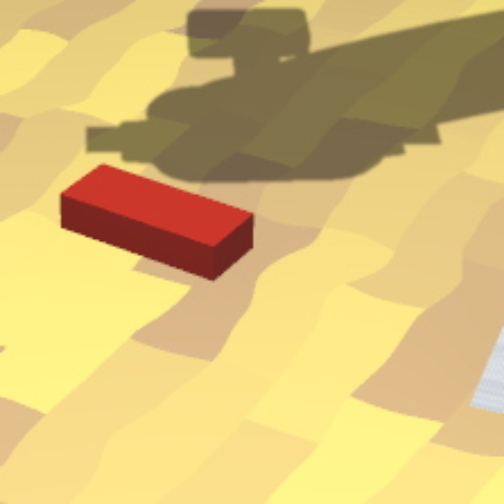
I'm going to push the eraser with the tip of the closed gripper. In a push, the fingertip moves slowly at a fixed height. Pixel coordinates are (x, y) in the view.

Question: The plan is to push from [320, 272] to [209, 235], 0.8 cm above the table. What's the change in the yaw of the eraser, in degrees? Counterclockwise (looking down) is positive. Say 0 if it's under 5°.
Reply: 0
